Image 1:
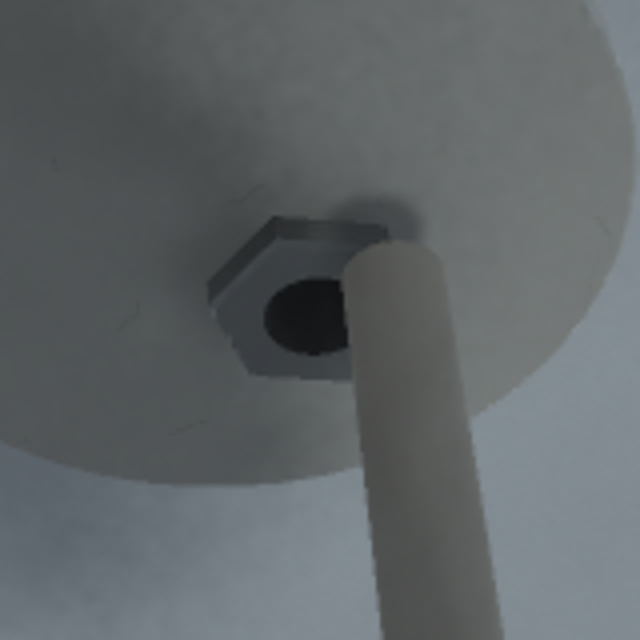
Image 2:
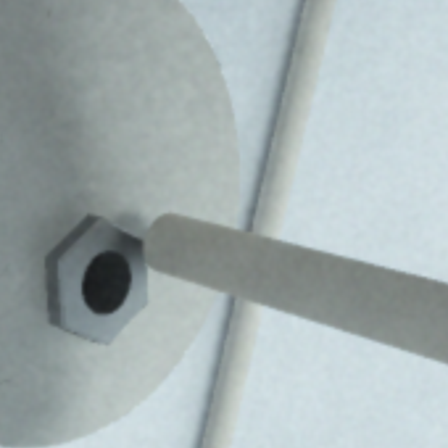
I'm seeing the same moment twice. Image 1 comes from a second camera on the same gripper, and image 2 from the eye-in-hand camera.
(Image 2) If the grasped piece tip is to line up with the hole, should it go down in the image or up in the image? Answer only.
Down

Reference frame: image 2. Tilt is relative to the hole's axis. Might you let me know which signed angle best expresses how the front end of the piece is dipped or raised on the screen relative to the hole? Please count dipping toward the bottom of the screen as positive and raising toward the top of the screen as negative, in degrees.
-4°

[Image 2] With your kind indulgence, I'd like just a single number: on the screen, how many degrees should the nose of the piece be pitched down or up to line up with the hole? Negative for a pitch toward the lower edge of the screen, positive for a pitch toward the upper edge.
-4°

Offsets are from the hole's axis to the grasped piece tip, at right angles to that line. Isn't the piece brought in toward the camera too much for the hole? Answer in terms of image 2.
No

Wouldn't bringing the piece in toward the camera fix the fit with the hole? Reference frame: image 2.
Yes
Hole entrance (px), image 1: [316, 317]
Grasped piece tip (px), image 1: [393, 277]
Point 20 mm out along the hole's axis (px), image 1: [337, 539]
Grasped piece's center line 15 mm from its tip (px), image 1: [417, 454]
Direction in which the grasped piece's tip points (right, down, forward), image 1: [-0.12, -0.75, 0.65]
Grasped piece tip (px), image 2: [166, 242]
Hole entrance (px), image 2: [107, 283]
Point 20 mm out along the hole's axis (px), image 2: [239, 314]
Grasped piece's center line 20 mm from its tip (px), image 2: [303, 282]
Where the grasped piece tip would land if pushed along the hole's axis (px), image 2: [149, 239]
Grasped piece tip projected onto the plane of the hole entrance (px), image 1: [389, 250]

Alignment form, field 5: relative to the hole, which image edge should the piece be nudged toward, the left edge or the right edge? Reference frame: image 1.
Left edge
